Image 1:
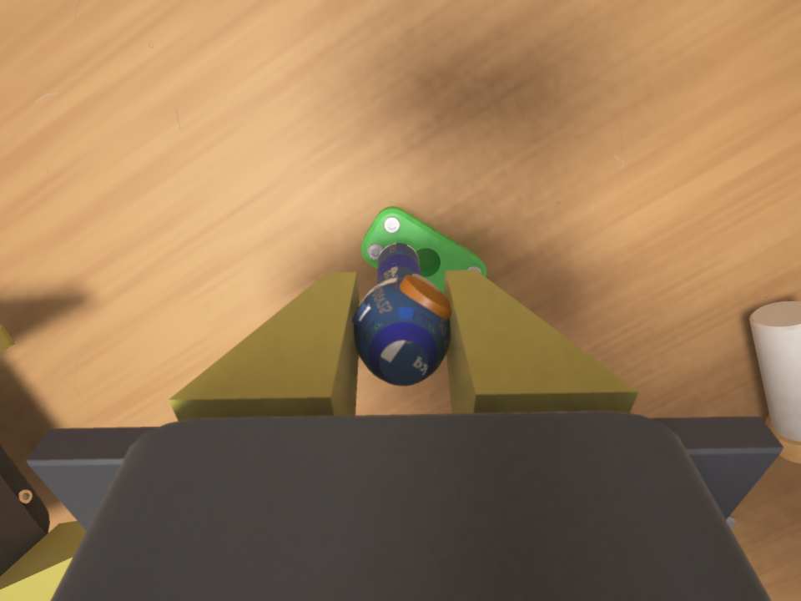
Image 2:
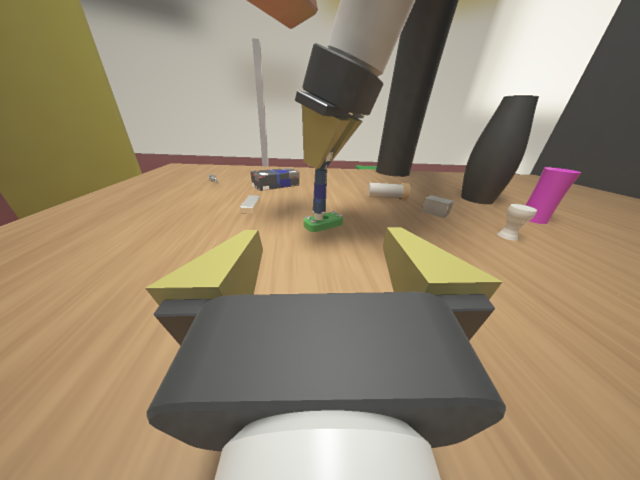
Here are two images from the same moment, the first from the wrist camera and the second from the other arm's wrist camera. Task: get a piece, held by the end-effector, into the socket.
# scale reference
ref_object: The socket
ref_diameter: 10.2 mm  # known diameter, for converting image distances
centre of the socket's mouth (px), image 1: (425, 262)
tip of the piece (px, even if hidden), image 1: (398, 258)
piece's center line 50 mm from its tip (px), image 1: (400, 304)
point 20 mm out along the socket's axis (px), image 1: (430, 277)
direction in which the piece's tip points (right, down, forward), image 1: [-0.02, -0.31, 0.95]
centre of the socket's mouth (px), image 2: (324, 217)
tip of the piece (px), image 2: (318, 218)
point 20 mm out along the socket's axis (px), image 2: (325, 199)
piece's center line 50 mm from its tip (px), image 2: (321, 168)
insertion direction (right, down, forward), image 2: [-0.05, 0.87, 0.50]
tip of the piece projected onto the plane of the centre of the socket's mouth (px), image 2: (318, 220)
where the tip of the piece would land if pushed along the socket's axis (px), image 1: (398, 257)
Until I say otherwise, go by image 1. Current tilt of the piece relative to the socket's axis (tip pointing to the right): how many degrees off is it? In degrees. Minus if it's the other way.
0
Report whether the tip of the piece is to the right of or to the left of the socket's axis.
left
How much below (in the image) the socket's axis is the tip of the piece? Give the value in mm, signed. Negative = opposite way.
-2
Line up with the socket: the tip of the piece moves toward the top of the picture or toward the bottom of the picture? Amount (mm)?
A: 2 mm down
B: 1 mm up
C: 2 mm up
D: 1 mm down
A
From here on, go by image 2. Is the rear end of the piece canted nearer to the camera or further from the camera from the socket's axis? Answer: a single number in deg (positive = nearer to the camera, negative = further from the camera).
0
